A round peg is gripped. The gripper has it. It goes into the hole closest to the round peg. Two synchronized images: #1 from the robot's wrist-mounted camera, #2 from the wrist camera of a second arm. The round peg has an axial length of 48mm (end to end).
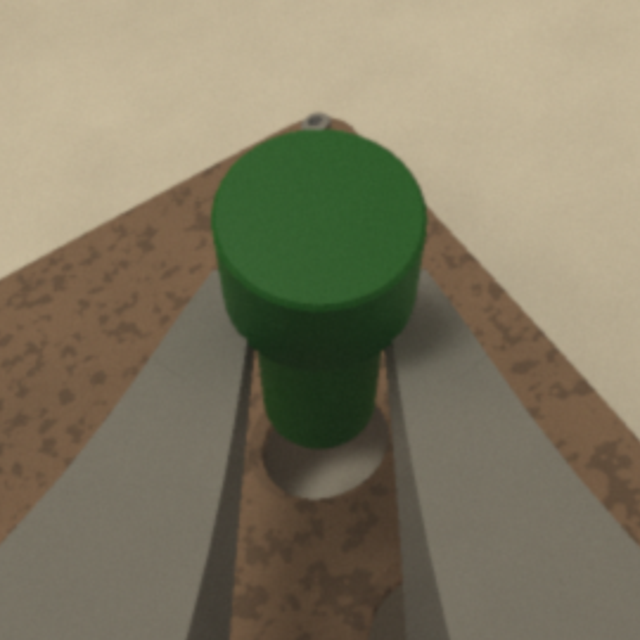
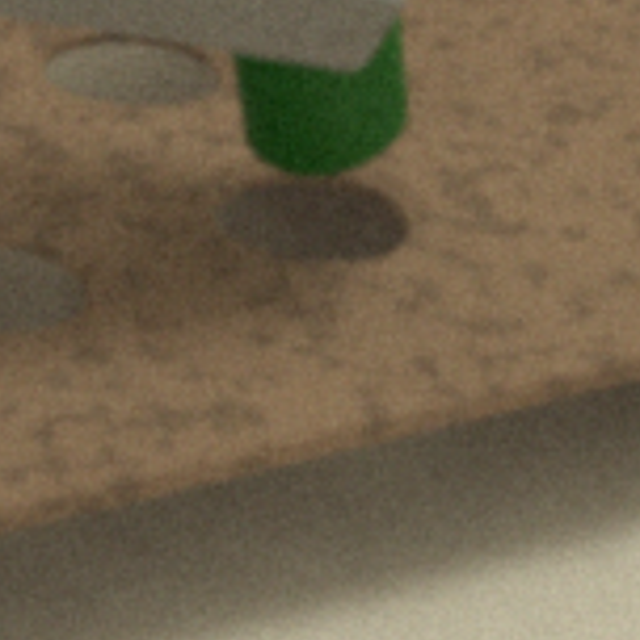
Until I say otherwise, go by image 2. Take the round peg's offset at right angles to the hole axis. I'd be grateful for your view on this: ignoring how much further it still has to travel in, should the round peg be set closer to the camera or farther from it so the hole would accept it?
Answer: farther
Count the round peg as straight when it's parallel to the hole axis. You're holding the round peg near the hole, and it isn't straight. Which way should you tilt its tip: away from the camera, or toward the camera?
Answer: toward
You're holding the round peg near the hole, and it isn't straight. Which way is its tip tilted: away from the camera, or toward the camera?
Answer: away
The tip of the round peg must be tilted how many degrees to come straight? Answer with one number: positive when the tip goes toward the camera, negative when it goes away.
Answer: +18°
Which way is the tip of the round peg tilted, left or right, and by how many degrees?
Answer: Right, 12 degrees
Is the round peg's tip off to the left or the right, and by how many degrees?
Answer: The right, 12°
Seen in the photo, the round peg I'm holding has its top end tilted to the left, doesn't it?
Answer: Yes
